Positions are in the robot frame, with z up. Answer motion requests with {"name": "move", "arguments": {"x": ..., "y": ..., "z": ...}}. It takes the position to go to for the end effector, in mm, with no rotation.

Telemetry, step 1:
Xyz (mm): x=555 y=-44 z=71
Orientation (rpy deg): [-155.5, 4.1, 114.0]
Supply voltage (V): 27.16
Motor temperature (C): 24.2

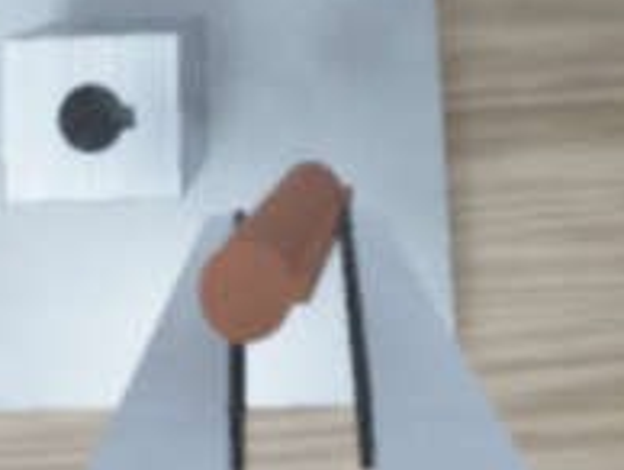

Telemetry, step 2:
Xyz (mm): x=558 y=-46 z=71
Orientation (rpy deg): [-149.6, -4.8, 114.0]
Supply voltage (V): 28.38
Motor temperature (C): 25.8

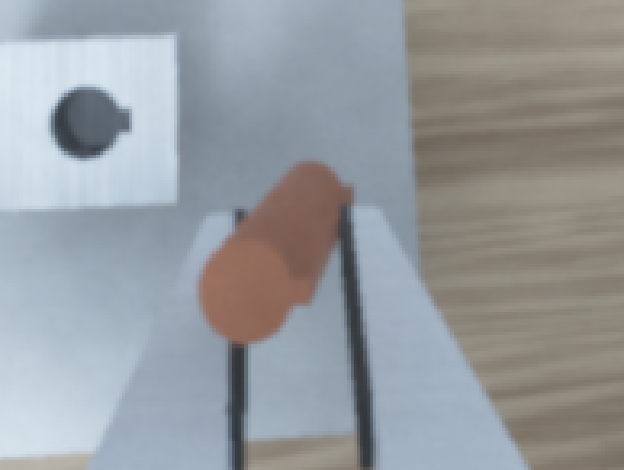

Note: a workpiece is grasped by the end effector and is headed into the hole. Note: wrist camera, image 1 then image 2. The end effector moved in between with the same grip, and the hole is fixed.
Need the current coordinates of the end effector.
x=558 y=-46 z=71
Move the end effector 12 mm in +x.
{"name": "move", "arguments": {"x": 570, "y": -46, "z": 71}}
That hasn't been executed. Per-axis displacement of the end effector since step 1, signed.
x=3 y=-2 z=0
